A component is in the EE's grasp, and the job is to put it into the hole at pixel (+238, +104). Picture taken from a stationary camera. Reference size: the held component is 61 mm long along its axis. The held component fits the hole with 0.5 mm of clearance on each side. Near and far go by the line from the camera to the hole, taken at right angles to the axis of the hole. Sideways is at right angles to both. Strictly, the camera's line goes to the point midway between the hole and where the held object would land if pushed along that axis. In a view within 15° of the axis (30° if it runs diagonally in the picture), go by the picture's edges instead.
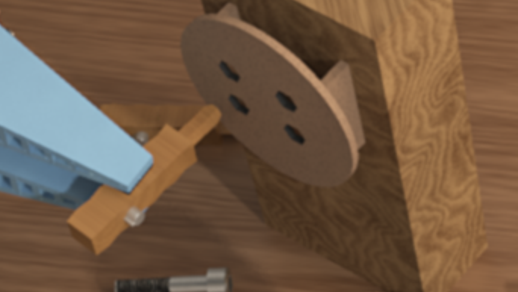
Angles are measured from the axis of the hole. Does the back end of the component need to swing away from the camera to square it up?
No
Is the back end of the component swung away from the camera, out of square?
Yes
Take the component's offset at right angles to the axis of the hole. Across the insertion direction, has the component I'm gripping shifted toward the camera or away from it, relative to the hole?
It has shifted away from the camera.
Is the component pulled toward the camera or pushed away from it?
pushed
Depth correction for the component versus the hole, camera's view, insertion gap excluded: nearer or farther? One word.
nearer
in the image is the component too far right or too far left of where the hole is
too far left
